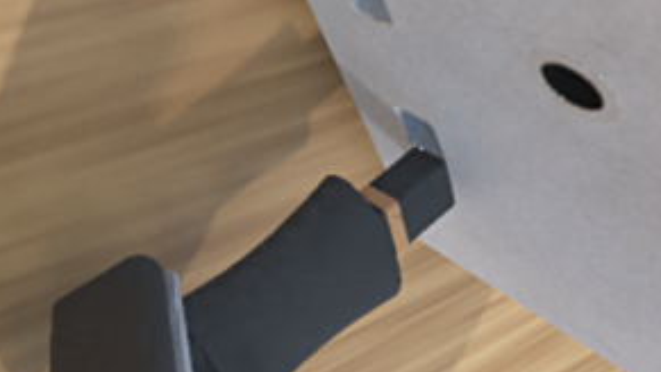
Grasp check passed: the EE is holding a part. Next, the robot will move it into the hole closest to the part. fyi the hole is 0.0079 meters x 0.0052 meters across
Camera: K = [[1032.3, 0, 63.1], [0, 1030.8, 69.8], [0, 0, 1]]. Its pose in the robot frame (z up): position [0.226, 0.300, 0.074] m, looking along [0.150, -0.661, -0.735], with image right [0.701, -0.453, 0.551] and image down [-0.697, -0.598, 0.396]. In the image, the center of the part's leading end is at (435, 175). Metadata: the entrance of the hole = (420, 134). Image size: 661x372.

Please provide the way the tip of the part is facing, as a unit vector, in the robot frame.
[0.98, -0.21, 0.02]

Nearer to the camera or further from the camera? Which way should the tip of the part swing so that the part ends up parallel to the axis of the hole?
nearer

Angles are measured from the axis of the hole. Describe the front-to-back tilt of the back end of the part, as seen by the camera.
Leaning toward the camera

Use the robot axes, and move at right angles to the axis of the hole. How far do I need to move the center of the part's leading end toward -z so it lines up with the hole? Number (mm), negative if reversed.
1.4

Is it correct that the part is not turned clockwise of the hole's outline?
Yes

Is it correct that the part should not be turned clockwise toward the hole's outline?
No

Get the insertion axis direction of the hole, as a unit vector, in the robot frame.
[1.00, 0.00, 0.00]

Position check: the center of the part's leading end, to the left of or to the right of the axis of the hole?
right

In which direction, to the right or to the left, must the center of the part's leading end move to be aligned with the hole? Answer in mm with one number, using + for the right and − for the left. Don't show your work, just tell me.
-4.2

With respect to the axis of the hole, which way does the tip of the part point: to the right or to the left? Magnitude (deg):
right, 7 degrees

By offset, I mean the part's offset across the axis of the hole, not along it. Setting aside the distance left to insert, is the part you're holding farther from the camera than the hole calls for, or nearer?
Farther

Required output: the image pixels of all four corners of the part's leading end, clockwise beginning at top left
(412, 143), (446, 159), (457, 207), (424, 189)

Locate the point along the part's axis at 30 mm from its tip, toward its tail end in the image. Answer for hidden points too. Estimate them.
(244, 334)

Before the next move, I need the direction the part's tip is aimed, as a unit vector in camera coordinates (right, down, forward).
[0.79, -0.55, 0.27]

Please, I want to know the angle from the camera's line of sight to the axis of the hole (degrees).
71 degrees

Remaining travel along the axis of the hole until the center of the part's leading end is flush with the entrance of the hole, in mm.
1.2 mm

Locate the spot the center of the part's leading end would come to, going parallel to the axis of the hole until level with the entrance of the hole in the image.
(441, 168)
